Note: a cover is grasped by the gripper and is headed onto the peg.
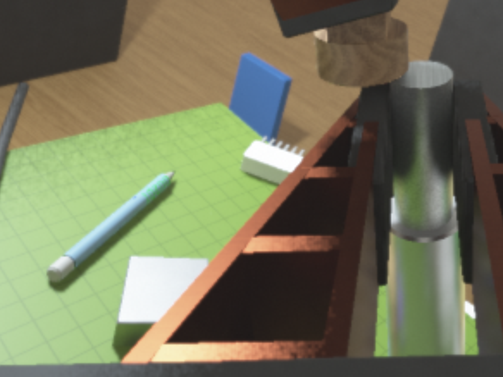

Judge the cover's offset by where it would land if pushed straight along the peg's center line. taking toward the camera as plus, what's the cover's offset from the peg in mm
-2.1 mm
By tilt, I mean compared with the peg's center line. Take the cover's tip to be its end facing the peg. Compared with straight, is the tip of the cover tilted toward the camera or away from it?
The tip is tilted 3.0° toward the camera.
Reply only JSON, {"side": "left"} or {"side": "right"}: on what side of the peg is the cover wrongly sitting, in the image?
{"side": "left"}
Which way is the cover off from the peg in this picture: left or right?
left
